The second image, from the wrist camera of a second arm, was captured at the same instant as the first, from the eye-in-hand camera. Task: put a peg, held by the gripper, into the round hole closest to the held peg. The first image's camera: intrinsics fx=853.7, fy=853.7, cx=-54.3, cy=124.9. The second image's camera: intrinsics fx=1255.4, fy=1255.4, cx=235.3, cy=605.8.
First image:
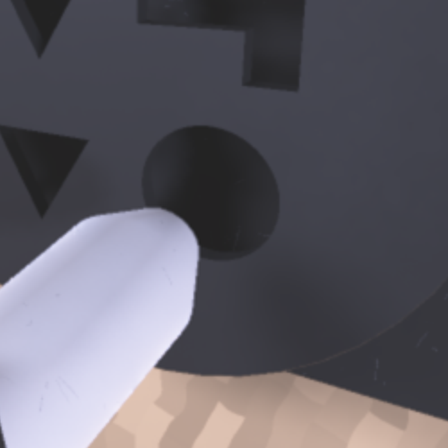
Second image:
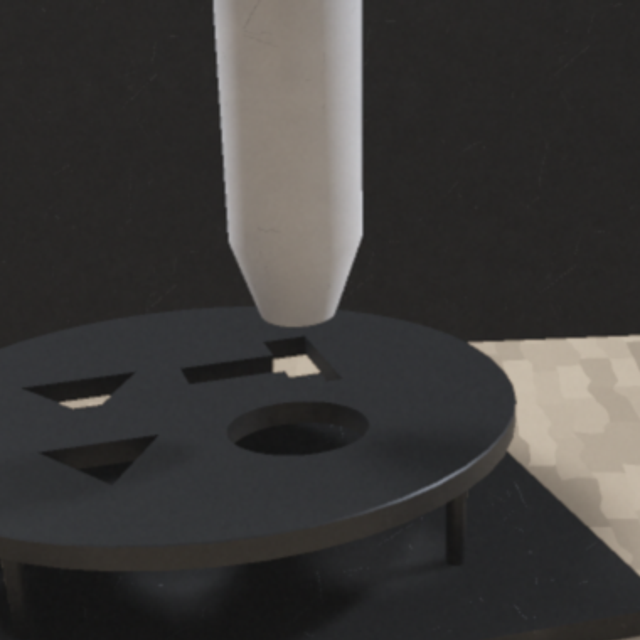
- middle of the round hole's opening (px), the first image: [207, 194]
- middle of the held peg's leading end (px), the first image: [161, 243]
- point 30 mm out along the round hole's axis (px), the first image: [156, 235]
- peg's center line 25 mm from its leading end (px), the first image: [108, 296]
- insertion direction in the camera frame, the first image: [0.61, -0.25, 0.75]
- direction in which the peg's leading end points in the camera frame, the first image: [0.61, -0.33, 0.72]
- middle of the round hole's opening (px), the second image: [297, 427]
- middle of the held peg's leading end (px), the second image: [297, 312]
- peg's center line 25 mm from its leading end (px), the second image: [294, 206]
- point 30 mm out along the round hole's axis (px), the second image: [291, 309]
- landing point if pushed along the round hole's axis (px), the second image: [303, 429]
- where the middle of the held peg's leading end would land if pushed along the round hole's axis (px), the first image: [211, 202]
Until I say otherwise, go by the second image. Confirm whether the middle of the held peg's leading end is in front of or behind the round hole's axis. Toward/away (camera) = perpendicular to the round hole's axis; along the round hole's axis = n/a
in front
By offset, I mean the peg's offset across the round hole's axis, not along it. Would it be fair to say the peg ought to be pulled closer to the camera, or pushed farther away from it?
pushed
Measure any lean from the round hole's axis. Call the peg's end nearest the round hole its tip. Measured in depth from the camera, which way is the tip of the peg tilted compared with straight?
Away from the camera
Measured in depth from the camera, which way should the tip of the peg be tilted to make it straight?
Toward the camera
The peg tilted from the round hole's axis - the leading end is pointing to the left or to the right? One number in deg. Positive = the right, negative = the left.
-0.9
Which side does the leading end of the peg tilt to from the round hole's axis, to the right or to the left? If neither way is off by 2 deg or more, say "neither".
neither
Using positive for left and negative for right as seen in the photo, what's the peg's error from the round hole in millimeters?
-1.5 mm
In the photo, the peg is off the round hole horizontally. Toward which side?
The right side
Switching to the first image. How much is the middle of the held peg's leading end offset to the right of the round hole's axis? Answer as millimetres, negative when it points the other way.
1.2
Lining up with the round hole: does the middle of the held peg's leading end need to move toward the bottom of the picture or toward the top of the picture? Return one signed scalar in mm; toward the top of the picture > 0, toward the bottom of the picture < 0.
1.9
